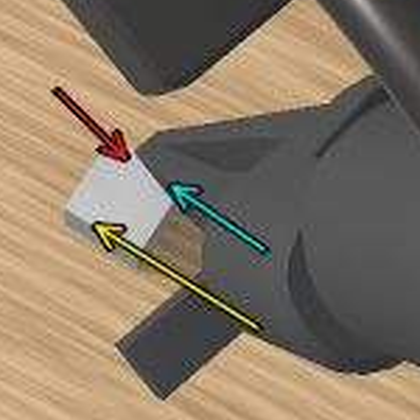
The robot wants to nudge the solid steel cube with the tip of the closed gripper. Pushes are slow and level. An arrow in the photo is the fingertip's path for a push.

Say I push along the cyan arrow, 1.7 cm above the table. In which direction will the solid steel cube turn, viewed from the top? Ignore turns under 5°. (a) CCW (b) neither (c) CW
a
